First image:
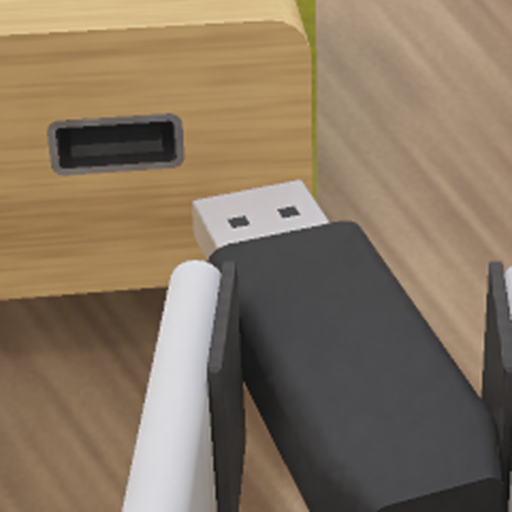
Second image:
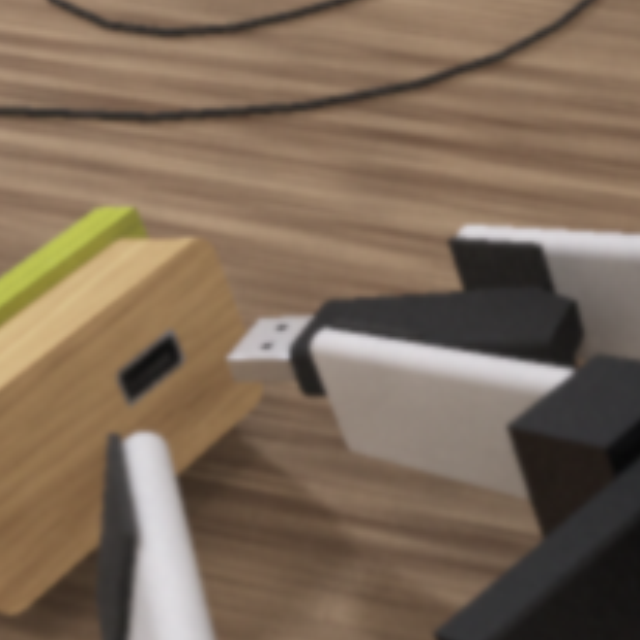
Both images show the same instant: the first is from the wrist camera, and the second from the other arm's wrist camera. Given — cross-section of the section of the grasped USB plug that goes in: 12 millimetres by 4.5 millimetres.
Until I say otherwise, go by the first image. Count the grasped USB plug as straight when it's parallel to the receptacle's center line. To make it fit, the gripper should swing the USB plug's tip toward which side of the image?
Right
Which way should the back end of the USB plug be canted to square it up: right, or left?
It should be canted left.
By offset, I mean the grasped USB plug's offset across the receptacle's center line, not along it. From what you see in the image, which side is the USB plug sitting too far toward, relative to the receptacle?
The right
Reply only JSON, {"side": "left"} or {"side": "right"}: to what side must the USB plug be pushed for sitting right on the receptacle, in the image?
{"side": "left"}
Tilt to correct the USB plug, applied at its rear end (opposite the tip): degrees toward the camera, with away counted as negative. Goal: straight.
2°
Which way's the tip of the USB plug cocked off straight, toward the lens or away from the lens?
Toward
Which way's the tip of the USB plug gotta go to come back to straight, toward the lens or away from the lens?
Away
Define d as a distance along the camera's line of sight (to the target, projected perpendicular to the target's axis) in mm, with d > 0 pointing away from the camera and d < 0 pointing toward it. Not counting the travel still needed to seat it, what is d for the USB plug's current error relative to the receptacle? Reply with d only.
5.0
